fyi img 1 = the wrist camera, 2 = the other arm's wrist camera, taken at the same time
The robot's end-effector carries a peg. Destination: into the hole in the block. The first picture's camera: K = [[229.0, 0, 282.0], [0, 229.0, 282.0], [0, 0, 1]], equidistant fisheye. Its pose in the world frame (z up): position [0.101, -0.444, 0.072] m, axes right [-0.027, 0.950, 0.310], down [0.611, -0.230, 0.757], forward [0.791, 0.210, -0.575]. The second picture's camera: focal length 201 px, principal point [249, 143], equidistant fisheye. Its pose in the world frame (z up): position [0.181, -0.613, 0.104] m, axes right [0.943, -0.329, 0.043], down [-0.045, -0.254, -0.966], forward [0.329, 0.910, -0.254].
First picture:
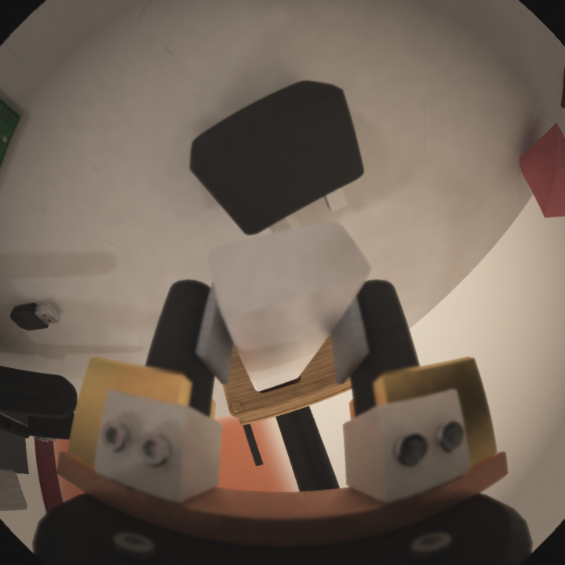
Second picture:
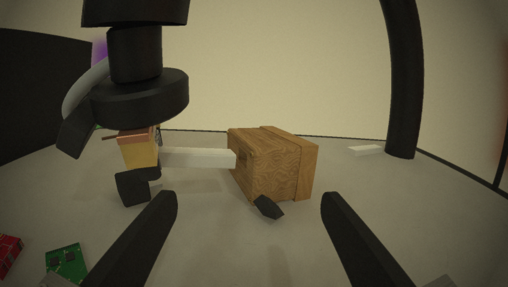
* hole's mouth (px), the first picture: [277, 376]
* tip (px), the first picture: [274, 373]
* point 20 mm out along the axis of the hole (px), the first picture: [277, 367]
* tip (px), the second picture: [232, 158]
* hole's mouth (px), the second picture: [242, 157]
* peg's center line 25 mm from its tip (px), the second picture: [206, 157]
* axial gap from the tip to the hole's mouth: 11 mm
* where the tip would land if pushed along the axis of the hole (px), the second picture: [242, 157]
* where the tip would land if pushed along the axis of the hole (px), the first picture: [274, 378]
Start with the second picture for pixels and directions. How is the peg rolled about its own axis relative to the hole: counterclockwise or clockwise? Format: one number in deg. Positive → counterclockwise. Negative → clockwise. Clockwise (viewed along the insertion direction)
+3
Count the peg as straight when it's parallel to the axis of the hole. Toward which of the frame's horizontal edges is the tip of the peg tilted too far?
Toward the bottom edge
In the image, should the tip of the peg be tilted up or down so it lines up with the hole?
up
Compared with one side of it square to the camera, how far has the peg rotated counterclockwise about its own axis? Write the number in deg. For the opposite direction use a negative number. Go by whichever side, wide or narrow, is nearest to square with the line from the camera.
-16
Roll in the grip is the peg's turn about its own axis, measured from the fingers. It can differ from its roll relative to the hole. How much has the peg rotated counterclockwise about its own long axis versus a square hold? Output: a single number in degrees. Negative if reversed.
+20
